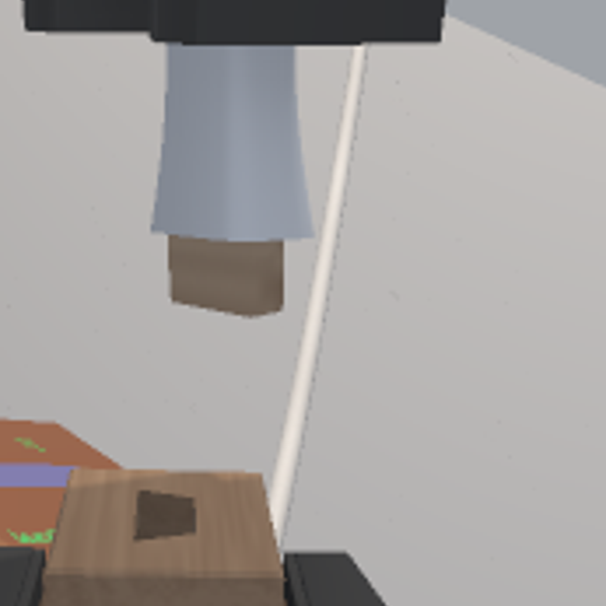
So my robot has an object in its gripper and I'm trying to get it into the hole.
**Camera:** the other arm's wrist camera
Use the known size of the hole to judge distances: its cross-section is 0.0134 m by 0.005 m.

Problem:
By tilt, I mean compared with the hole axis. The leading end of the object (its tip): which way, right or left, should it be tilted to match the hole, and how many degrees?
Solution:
Left, 2°
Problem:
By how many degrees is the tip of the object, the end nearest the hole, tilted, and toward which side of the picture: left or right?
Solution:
2° to the right
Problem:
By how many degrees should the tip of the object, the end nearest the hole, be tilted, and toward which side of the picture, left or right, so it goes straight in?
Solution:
2° to the left
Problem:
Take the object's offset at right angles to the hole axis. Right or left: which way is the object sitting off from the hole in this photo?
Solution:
right
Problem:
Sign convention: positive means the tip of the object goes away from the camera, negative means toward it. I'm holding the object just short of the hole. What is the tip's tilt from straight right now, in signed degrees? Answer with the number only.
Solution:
-3
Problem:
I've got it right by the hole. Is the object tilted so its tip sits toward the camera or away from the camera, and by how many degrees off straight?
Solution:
Tip toward the camera, 3°
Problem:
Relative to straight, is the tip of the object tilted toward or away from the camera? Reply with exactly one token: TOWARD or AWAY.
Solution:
TOWARD
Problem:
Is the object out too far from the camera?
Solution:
No
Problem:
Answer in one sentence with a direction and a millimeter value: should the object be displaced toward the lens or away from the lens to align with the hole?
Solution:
It should be displaced 1.5 mm away from the lens.
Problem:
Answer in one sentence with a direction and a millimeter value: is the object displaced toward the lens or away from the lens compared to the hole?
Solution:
It is displaced 1.5 mm toward the lens.
